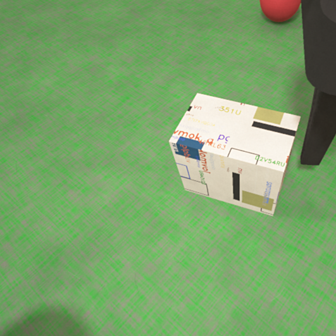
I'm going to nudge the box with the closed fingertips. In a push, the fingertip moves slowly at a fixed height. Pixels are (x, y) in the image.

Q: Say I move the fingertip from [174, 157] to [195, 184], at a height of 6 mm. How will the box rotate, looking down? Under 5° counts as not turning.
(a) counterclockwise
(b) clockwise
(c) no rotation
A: a
